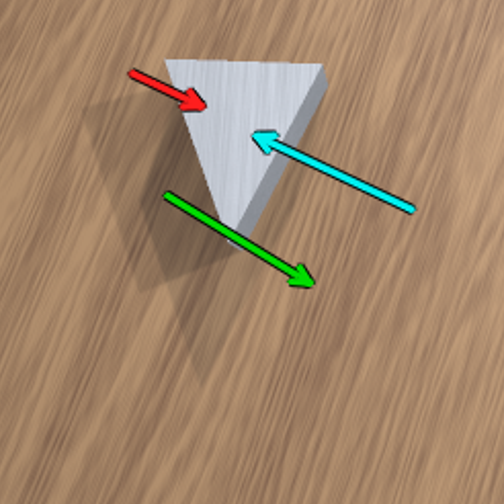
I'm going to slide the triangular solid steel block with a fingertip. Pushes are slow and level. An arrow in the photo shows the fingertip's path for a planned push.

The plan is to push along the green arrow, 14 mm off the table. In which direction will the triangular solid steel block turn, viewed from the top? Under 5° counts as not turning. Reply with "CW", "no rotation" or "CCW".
CCW
